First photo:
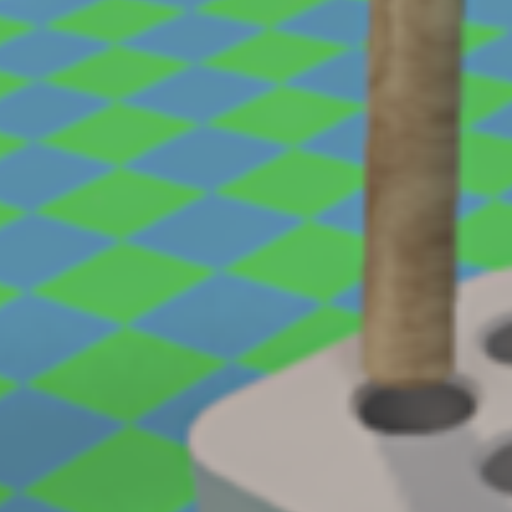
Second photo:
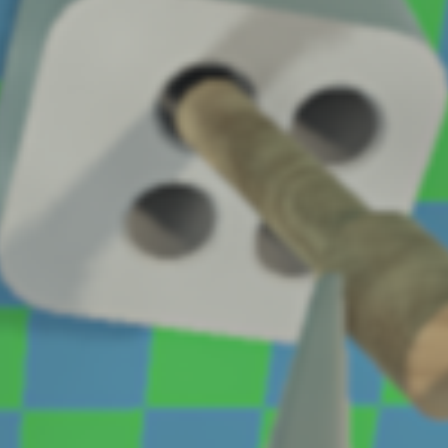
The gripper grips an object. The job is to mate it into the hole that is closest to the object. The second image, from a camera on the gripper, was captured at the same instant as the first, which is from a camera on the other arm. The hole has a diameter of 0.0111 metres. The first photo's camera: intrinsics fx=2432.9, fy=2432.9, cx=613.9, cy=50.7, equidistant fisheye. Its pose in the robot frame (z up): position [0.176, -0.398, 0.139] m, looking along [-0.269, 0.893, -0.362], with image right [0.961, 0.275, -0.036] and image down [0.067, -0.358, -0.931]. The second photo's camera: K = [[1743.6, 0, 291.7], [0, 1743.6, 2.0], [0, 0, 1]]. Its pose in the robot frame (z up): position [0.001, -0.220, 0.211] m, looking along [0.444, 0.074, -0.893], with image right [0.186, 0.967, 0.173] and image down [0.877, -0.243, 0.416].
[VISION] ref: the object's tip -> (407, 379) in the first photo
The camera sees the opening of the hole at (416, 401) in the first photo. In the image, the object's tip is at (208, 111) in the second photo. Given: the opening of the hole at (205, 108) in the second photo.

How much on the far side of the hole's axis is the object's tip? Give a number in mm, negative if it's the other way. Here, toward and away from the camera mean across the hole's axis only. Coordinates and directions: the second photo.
-0.7
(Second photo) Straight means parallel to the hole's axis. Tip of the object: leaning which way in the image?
Left
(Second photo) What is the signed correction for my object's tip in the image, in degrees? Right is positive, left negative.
16°
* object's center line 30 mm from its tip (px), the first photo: (415, 52)
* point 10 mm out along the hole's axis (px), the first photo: (408, 304)
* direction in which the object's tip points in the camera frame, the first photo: [-0.03, 0.99, 0.10]
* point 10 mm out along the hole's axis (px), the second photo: (217, 150)
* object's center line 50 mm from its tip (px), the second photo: (419, 314)
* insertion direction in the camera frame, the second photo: [-0.17, -0.42, 0.89]
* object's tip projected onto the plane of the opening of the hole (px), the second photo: (205, 103)
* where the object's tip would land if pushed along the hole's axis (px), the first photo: (409, 399)
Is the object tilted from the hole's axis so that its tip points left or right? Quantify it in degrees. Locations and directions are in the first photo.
left, 6°
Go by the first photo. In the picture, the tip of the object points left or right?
left
